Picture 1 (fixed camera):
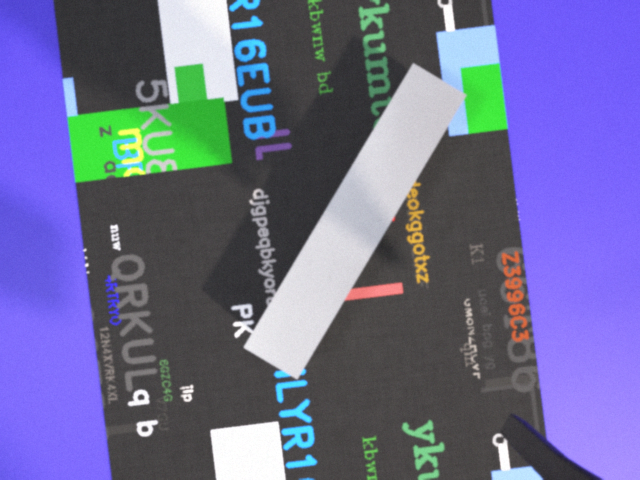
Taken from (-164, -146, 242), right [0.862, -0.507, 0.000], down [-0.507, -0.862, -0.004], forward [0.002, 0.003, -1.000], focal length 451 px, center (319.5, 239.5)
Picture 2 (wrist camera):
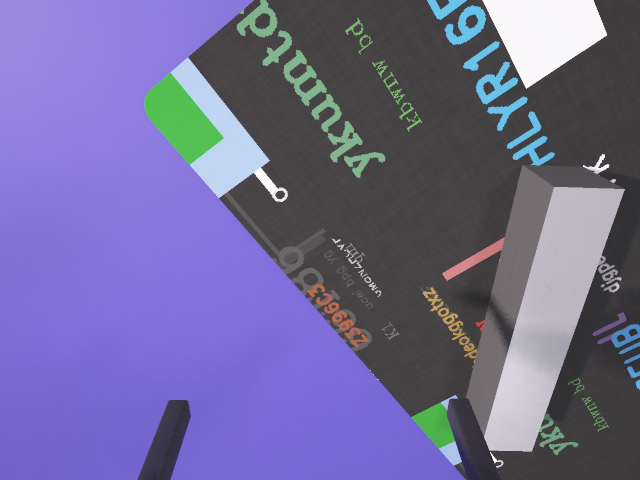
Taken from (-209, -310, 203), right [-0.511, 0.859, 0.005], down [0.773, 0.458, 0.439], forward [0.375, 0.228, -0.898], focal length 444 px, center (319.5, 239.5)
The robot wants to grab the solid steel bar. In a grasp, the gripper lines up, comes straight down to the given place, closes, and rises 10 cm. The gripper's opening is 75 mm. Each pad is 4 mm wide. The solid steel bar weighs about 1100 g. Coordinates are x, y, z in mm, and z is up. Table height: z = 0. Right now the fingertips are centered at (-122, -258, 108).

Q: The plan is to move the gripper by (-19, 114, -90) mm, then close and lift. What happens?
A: It's held firmly, and lifts cleanly.

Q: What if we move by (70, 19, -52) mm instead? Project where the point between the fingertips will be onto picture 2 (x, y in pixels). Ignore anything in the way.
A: (277, 431)

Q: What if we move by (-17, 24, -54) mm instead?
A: (392, 297)

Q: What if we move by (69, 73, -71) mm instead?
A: (369, 436)
